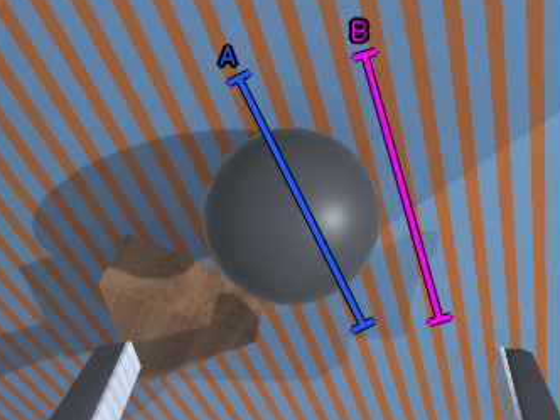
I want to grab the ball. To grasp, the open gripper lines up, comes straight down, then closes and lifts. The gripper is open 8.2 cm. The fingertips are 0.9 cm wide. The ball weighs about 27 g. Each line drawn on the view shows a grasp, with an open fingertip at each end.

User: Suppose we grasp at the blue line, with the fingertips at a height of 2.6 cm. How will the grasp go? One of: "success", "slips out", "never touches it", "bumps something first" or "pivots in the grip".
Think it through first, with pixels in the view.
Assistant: Open fingertips: (238, 78) and (363, 325)
Way in: clear.
The fingers overlap it by 1.8 cm from their tips.
Width at the pads: 4.2 cm
Once gripped, the pads press on it about 10° from head-on.
Weight: about 27 g
Center of mass: (293, 215), 0.5 cm horizontally from the middle of where it's gripped
The pads can hold that.
Answer: success
